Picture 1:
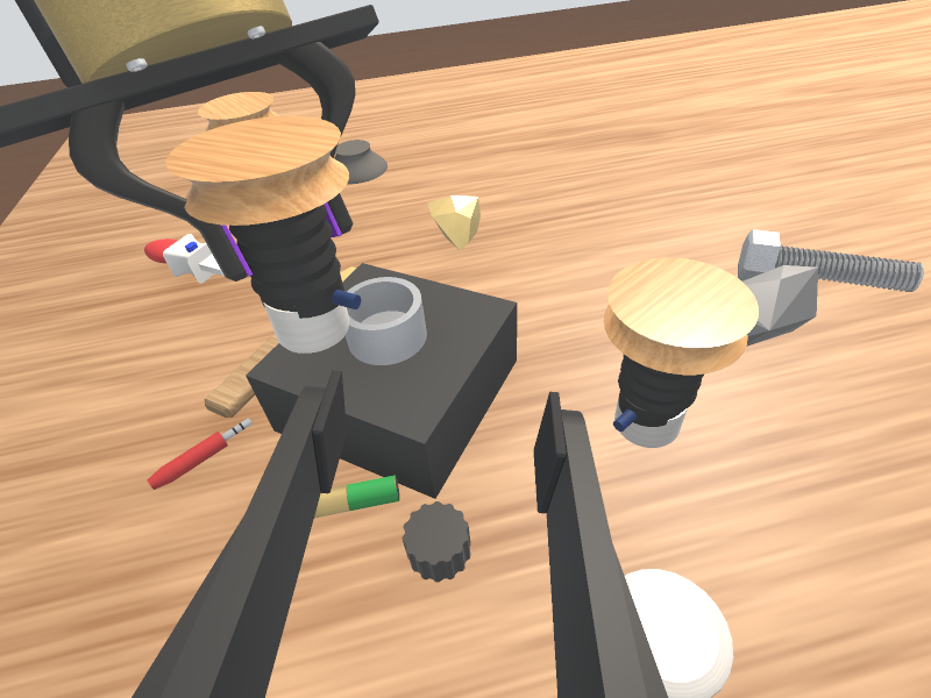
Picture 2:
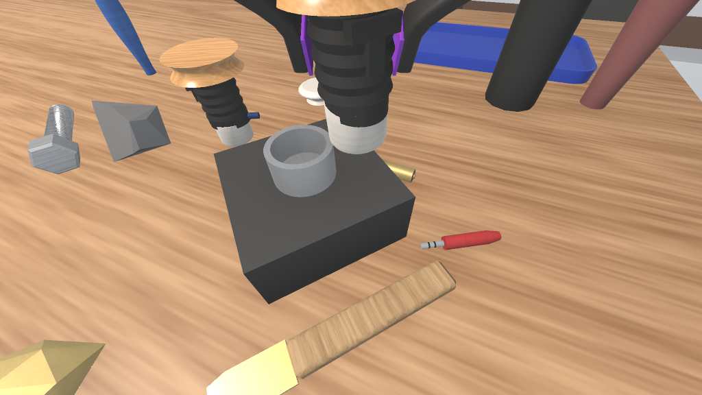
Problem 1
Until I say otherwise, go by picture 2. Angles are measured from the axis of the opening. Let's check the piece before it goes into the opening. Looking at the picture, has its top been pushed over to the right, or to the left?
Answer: Left

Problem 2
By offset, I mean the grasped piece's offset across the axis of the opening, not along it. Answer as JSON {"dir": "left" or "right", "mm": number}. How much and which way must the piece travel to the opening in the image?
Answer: {"dir": "left", "mm": 30}

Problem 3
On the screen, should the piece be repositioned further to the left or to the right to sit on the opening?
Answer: It should be repositioned further to the left.

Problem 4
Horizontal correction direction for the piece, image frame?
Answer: left

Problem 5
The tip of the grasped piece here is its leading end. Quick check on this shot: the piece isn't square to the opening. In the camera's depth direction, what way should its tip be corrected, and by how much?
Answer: Toward the camera, 2°
